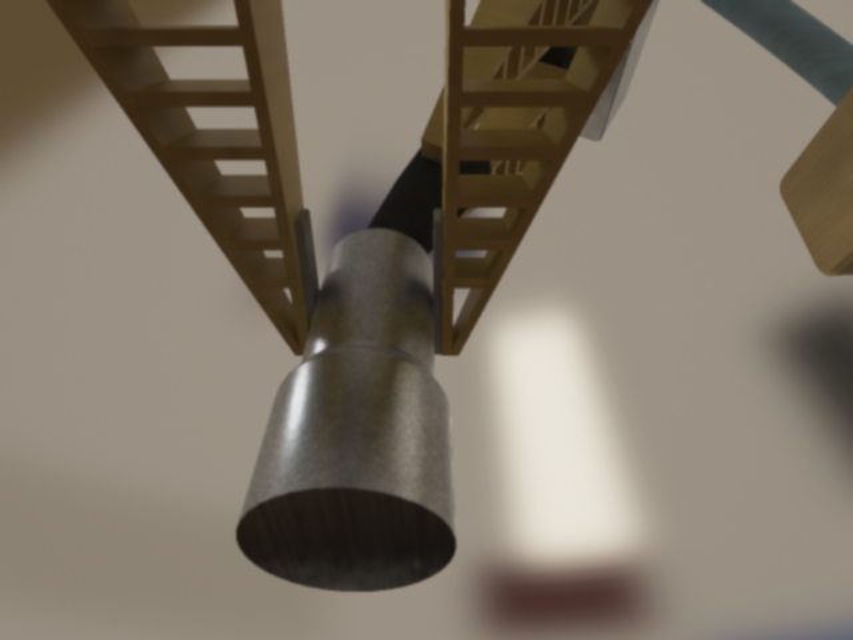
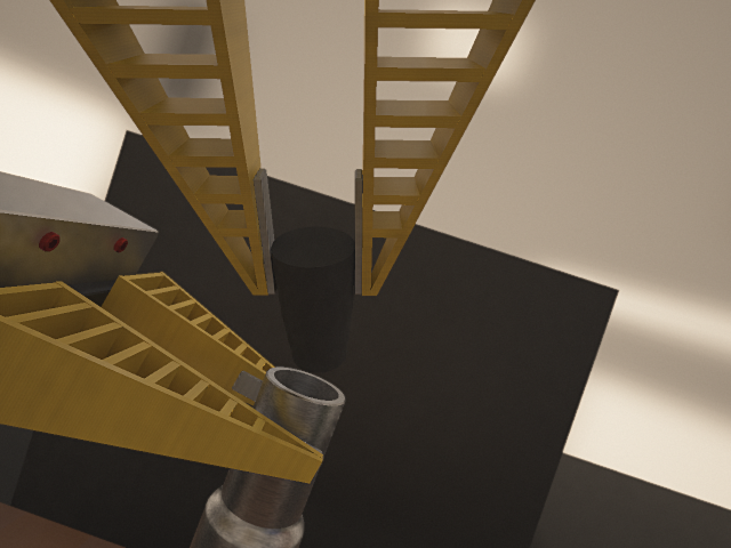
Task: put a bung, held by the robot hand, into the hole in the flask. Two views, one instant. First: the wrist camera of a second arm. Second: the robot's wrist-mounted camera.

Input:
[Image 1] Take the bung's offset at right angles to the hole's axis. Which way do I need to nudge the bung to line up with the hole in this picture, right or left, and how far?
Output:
Left, 1.8 mm
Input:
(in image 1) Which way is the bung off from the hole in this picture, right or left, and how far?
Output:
Right, 1.8 mm
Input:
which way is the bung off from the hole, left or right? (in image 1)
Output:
right
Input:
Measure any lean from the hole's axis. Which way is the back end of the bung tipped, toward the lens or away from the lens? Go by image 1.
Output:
Toward the lens
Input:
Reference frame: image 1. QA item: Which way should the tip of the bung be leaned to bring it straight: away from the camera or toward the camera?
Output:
The tip should be leaned 26.2° toward the camera.
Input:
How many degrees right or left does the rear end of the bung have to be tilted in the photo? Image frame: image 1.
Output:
26.9° left.
